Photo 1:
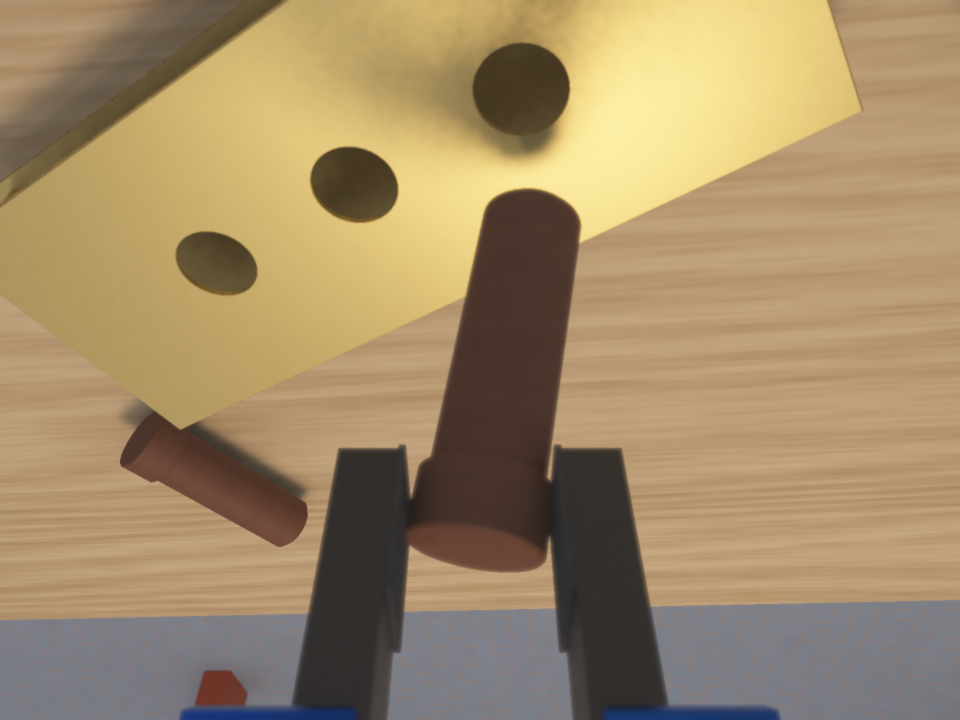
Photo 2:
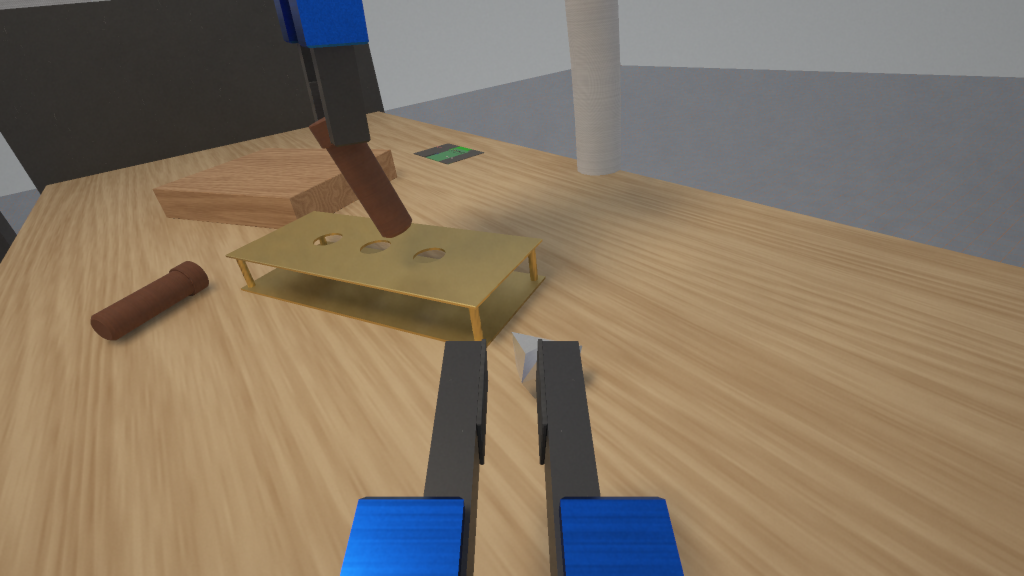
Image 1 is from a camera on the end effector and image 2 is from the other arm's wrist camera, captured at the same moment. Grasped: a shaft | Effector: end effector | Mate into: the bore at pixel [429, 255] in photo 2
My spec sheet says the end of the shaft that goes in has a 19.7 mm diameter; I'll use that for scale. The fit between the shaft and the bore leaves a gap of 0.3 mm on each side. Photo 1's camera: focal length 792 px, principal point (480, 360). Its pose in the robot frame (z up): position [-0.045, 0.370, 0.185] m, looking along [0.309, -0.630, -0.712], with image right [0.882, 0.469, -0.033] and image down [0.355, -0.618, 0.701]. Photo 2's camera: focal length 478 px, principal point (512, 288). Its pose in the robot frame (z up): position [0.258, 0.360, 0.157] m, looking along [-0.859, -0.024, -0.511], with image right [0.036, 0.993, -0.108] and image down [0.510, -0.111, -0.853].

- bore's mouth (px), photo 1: (521, 91)
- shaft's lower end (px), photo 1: (533, 215)
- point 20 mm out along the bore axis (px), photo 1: (521, 139)
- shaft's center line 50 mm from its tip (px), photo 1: (493, 441)
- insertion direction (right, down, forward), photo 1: [0.03, -0.70, 0.71]
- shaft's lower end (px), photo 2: (398, 230)
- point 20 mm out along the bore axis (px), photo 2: (422, 225)
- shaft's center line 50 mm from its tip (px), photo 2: (349, 150)
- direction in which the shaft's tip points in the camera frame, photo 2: [0.40, 0.78, 0.48]
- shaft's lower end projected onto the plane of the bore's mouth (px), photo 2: (407, 264)
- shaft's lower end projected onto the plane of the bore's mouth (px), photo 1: (531, 156)

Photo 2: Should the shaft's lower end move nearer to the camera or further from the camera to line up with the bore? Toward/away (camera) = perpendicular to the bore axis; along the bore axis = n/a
further

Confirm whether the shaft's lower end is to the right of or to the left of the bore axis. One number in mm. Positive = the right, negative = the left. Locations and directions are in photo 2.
-14.0

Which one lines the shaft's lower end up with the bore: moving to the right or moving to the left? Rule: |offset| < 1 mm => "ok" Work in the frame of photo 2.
right
